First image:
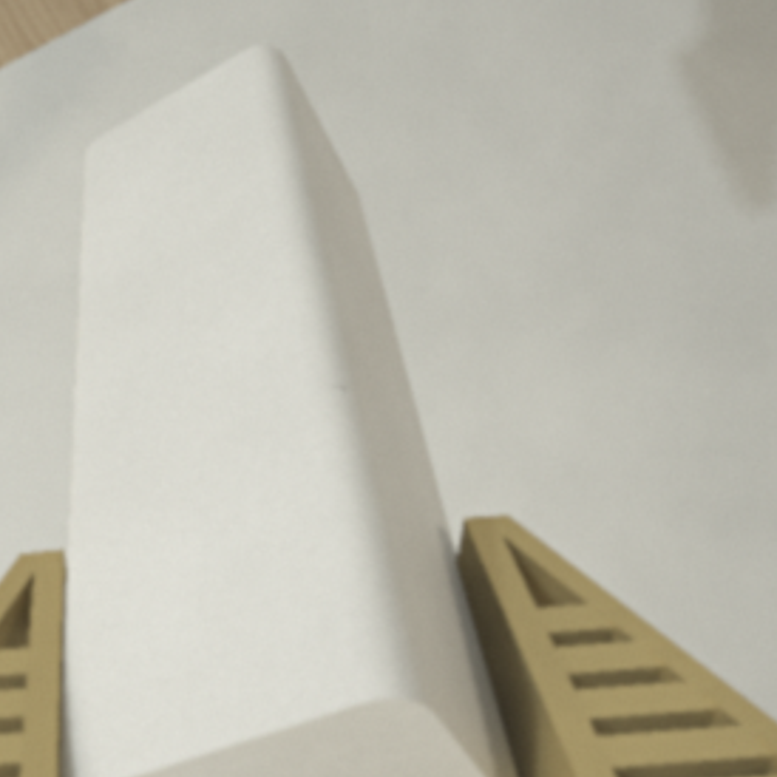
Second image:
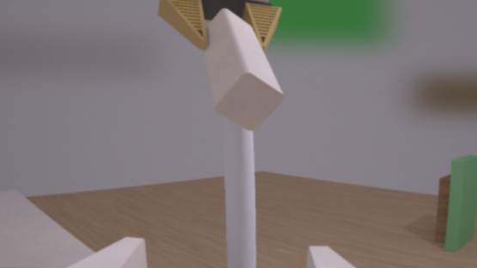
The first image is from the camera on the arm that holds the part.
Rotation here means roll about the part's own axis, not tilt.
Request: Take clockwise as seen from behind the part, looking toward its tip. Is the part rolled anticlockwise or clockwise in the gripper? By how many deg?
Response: Anticlockwise, 28°
